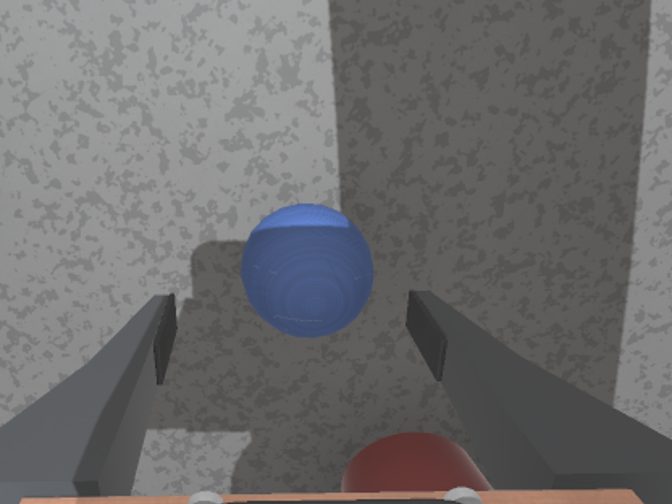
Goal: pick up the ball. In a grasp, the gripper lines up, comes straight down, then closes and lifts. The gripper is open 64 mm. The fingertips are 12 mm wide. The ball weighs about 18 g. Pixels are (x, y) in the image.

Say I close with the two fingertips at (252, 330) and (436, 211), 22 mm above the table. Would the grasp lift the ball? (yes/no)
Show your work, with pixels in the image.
Way in: clear.
The fingers overlap it by 17 mm from their tips.
Width at the pads: 37 mm
Once gripped, the pads press on it about 10° from head-on.
Weight: about 18 g
Center of mass: (306, 268), 6 mm horizontally from the middle of where it's gripped
The pads can hold that.
Answer: yes
